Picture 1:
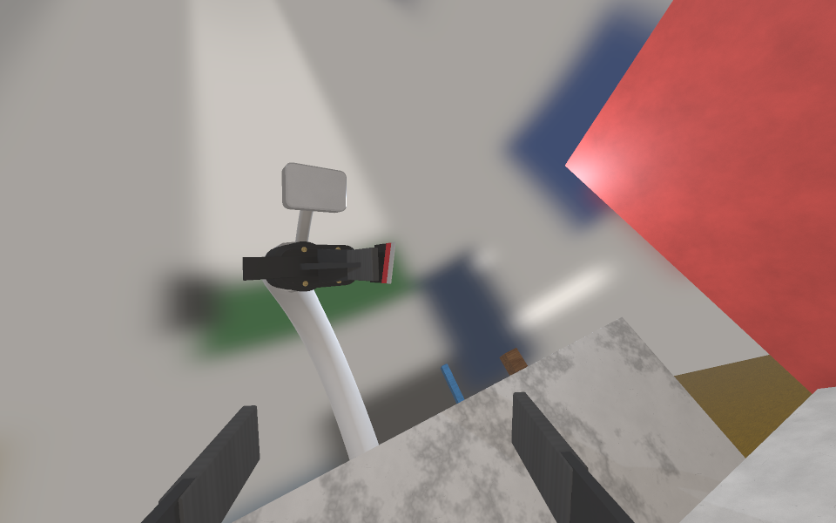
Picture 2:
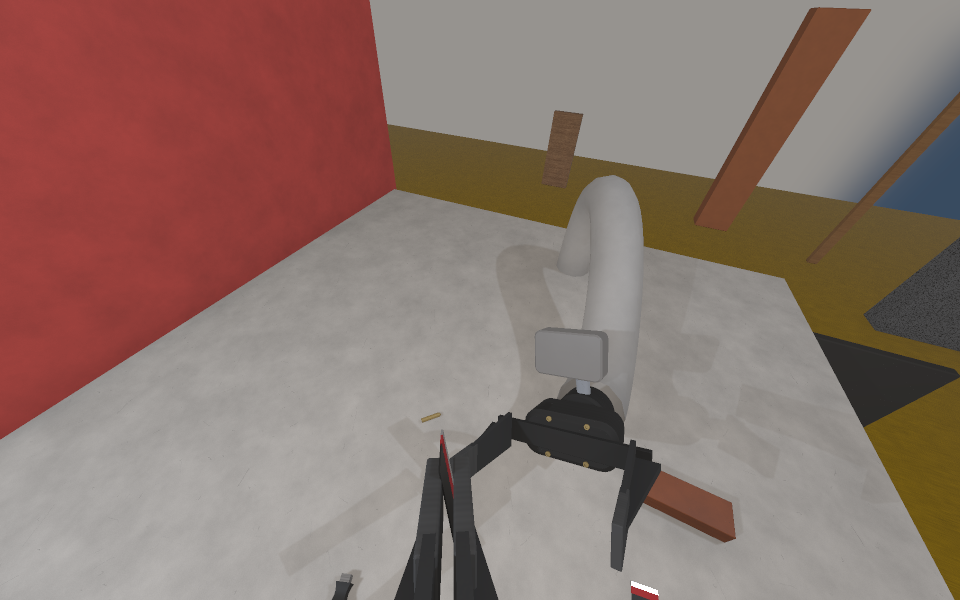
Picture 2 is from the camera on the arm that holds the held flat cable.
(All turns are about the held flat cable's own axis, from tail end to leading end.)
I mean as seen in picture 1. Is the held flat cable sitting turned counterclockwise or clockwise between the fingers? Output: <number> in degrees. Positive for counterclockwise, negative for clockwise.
-10
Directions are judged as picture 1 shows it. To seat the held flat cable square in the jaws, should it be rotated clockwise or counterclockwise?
Counterclockwise
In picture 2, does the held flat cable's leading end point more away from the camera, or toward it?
Away
